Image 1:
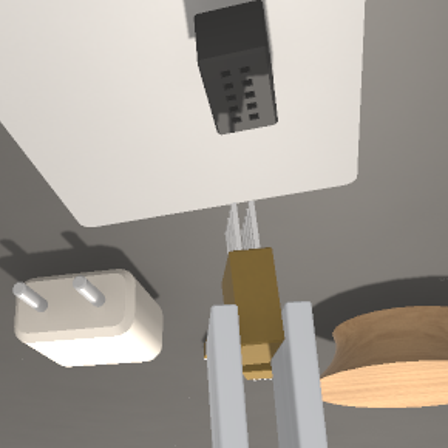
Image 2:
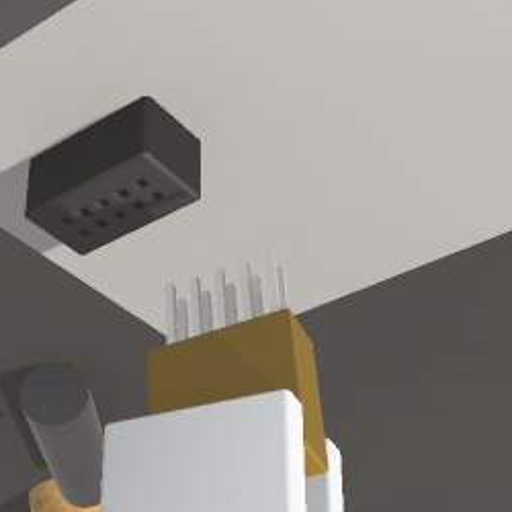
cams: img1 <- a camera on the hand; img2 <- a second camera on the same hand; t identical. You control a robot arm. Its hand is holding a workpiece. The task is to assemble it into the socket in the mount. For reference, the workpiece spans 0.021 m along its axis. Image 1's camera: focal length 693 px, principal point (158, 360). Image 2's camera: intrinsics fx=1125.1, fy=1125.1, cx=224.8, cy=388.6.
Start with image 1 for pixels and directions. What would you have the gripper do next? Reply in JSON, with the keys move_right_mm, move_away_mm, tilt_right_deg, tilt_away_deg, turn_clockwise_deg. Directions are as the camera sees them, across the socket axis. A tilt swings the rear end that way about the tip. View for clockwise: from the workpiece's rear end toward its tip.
{"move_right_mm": 1.9, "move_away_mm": -12.3, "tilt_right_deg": -2, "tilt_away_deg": -5, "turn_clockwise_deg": -13}

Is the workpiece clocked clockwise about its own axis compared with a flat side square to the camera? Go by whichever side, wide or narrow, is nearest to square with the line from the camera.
yes

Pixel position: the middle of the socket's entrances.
(240, 96)

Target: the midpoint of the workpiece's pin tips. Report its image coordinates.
(238, 217)

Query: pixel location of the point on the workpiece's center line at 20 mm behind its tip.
(255, 345)

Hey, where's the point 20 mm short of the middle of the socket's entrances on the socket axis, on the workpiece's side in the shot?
(253, 226)

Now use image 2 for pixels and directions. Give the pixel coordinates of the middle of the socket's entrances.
(111, 209)

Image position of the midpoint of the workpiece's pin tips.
(224, 278)

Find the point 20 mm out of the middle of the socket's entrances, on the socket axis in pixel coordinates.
(103, 379)

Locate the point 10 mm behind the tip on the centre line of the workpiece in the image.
(231, 366)

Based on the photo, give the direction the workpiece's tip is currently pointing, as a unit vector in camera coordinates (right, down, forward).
[-0.06, -0.84, 0.54]

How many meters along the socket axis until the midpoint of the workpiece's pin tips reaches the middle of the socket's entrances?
0.0120 m

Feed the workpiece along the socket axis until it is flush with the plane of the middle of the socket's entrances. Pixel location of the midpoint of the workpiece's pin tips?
(223, 178)

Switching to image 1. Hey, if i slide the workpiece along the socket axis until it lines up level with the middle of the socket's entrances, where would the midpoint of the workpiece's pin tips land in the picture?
(232, 148)

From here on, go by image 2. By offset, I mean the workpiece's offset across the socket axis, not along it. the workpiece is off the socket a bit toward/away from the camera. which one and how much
toward, 5.5 mm

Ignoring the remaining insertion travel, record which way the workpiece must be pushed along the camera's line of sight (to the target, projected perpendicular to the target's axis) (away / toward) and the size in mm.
Away, 5.5 mm

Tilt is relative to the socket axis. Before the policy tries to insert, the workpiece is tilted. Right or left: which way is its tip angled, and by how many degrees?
Left, 2.7 degrees

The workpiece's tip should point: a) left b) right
b
